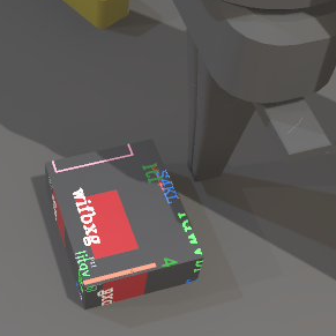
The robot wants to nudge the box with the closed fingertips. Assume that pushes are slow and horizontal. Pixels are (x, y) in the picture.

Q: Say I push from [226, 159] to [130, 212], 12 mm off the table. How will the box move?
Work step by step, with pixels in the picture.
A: In the picture, it goes mostly left.
The center of mass is at [119, 220].
The push's line passes through the center of mass.
Pushing left, through the center of mass, slides it with almost no turn.
Answer: It slides along with almost no turn.
